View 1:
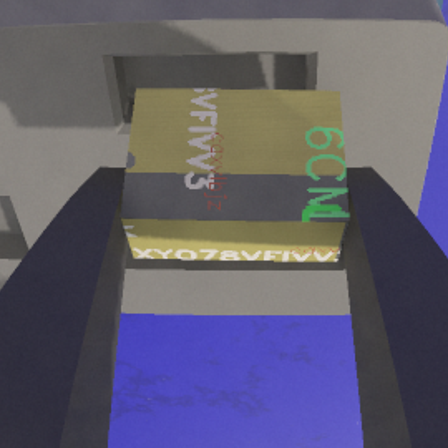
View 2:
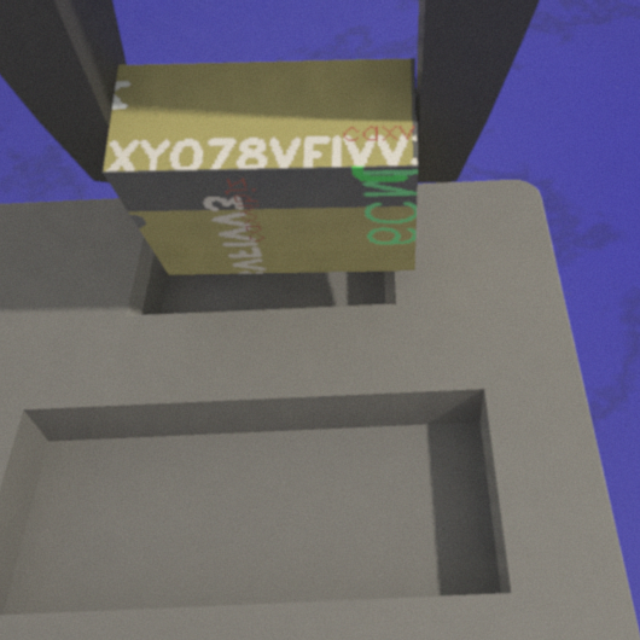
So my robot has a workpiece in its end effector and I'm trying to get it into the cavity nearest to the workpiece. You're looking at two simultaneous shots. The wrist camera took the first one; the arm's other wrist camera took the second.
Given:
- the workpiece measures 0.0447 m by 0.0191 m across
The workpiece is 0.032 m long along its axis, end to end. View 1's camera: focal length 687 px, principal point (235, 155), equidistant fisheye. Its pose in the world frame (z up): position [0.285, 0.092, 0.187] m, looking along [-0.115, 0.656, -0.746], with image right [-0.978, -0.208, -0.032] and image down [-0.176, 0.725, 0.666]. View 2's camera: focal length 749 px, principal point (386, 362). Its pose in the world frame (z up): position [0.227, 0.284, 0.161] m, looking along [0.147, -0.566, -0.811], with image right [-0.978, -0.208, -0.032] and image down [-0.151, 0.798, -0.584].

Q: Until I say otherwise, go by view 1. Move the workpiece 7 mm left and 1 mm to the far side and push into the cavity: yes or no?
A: No. Tilt the workpiece's rear end 16 deg to the near side, pivoting on its leading end. Then make that move, and push it straight in.
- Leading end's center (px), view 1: (237, 114)
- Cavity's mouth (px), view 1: (211, 95)
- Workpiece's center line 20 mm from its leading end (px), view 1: (236, 190)
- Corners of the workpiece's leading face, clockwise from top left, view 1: (136, 88), (339, 90), (330, 139), (146, 136)
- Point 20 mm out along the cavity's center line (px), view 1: (206, 149)
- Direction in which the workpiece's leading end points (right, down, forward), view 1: [0.02, -0.84, 0.54]
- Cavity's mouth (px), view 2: (265, 262)
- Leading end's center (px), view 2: (293, 226)
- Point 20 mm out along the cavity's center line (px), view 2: (246, 182)
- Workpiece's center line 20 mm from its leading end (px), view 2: (276, 163)
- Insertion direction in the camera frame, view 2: [0.03, 0.58, 0.81]
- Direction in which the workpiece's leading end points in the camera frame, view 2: [0.02, 0.34, 0.94]
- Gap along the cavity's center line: 8 mm
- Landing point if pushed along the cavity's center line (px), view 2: (299, 258)
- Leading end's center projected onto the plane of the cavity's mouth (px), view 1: (238, 92)
